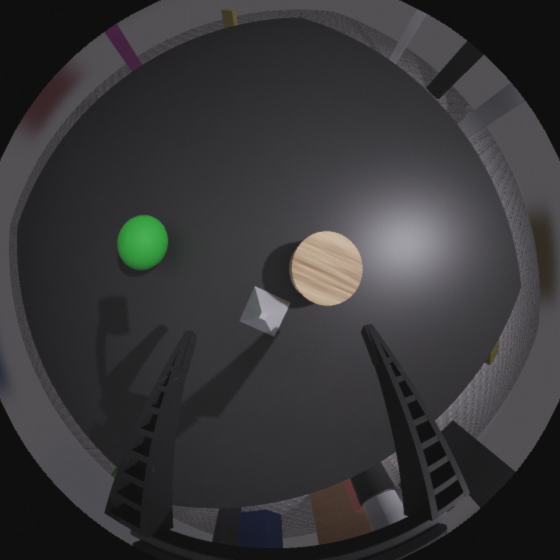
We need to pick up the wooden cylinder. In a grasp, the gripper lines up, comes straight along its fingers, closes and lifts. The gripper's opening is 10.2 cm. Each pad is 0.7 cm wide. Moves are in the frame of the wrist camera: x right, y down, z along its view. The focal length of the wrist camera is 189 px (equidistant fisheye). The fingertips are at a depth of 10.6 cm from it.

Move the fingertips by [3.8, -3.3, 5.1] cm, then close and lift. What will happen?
It's held firmly, and lifts cleanly.
